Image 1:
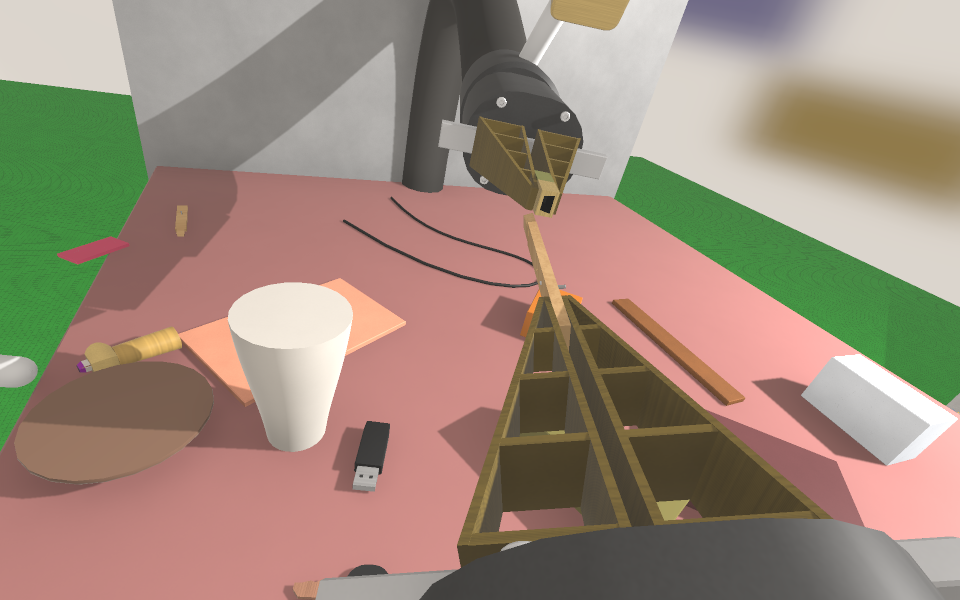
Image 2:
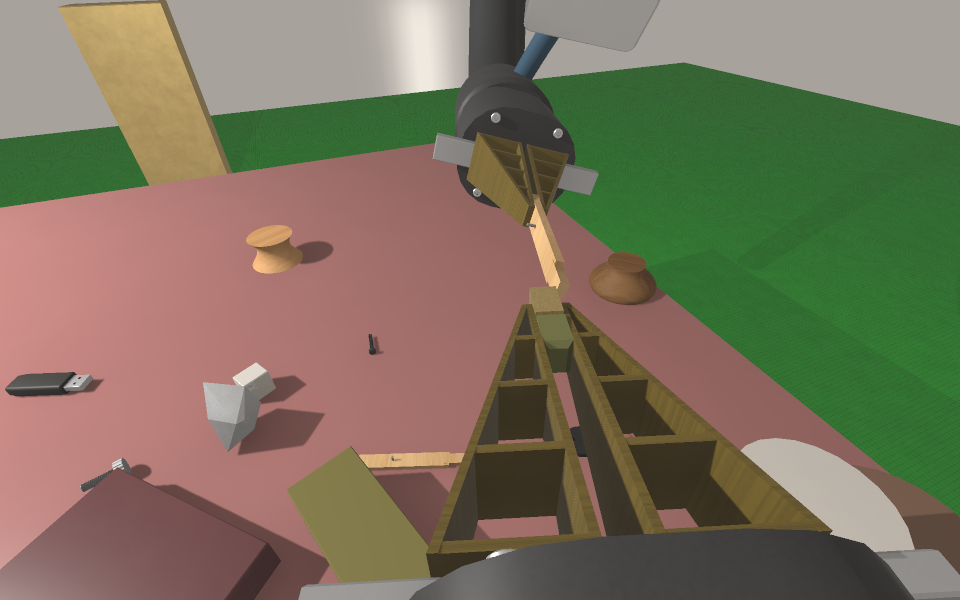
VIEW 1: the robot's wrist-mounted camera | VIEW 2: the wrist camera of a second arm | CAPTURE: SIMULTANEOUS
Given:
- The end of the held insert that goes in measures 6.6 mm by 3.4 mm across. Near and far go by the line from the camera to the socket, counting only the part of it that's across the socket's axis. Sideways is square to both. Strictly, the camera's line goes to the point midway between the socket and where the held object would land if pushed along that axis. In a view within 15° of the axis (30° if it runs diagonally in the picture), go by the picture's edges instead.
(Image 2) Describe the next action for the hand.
Turn the held insert 15° clockwise, as seen from its rear end. Shift the held insert 6.6 mm left and 6.1 mm toward the camera. Then slide it straight in.

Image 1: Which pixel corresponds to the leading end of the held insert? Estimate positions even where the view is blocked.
x=528, y=220

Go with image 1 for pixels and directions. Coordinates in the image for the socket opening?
x=547, y=204

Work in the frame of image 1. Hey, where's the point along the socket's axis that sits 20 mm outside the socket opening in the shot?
x=556, y=226

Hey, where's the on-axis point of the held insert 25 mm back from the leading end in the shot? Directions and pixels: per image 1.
x=537, y=253

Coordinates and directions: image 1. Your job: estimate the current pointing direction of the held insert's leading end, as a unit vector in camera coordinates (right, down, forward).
[-0.04, -0.58, 0.81]

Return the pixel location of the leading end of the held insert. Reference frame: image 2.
x=561, y=290

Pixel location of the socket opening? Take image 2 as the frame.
x=541, y=302

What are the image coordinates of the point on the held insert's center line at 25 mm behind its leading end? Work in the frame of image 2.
x=548, y=251

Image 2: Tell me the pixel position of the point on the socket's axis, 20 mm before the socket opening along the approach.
x=531, y=266

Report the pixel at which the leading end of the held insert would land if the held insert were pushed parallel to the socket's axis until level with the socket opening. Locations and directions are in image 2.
x=569, y=311

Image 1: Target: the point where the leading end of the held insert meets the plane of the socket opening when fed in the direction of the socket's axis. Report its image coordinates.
x=524, y=209
